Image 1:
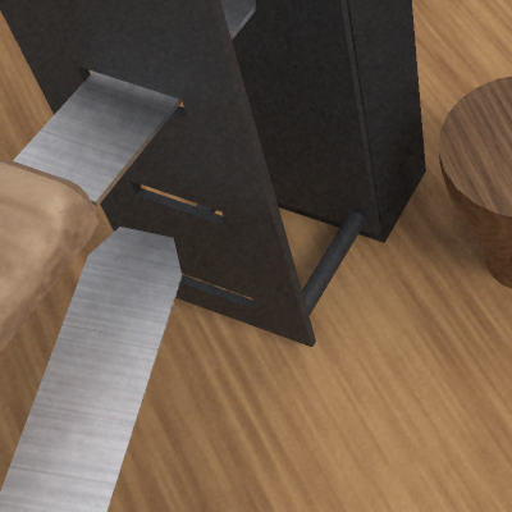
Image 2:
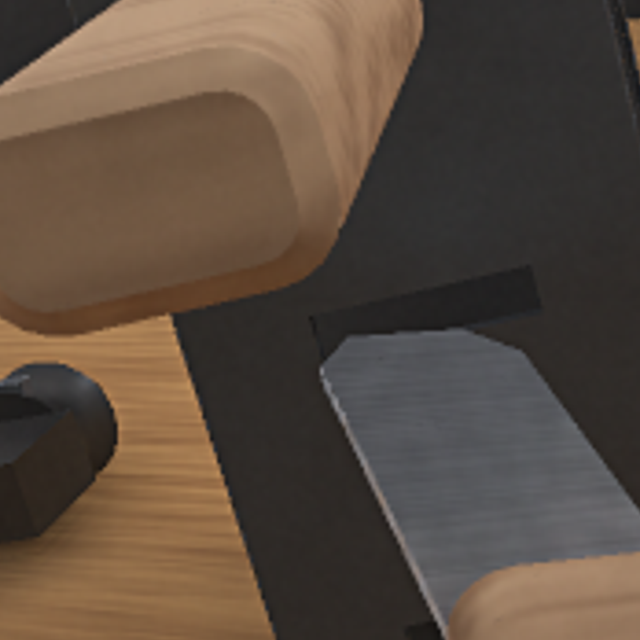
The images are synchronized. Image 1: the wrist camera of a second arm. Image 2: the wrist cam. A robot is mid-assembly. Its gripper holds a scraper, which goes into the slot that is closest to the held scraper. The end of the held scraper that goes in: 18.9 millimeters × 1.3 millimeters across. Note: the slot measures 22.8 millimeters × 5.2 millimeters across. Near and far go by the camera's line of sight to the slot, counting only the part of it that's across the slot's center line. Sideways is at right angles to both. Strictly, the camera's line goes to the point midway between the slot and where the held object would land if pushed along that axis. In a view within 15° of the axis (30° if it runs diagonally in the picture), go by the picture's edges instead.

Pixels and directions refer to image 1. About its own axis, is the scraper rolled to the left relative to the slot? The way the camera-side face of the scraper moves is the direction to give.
No
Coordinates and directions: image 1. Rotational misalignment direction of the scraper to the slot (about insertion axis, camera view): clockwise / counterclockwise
clockwise
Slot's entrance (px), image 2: [426, 314]
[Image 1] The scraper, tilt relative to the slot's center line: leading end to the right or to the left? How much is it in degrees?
16 degrees left
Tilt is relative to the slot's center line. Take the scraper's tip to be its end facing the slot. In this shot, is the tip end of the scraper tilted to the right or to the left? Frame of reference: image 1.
It's tilted to the left.
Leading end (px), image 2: [405, 336]
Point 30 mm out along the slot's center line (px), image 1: [95, 313]
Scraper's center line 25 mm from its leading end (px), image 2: [464, 434]
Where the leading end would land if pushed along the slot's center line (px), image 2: [412, 307]
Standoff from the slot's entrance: 9.7 mm
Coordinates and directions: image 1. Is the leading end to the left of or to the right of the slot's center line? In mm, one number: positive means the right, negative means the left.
-1.5
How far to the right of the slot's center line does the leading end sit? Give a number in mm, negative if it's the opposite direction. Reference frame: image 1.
-1.5
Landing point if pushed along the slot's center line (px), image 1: [172, 198]
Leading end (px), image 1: [147, 232]
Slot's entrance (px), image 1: [178, 203]
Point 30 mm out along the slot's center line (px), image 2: [404, 412]
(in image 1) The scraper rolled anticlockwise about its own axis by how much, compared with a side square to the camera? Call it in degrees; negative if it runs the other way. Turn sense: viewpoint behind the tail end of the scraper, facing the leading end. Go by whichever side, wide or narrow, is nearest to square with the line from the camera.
11
